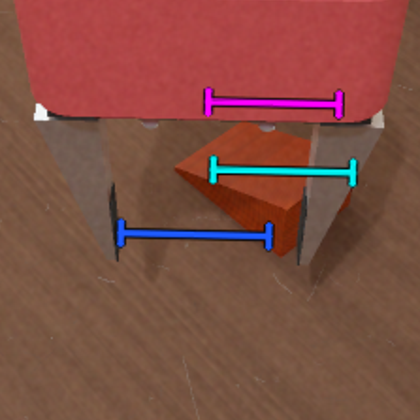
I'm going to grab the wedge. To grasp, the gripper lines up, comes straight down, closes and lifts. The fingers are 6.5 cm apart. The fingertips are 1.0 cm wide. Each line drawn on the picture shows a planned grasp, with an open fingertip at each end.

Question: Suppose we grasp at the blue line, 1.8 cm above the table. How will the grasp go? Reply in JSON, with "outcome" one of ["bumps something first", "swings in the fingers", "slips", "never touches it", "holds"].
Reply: {"outcome": "bumps something first"}
